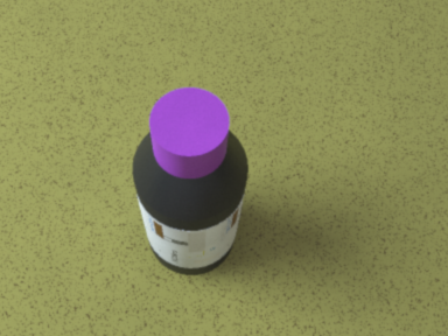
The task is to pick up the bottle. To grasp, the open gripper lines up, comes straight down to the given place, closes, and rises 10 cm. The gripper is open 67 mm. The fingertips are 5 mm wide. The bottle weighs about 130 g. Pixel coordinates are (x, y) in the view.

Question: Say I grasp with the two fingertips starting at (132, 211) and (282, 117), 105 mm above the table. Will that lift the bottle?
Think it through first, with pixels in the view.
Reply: Way in: clear.
The fingers overlap it by 13 mm from their tips.
They meet a corner or a slope.
That's too steep for friction to hold.
Answer: No.
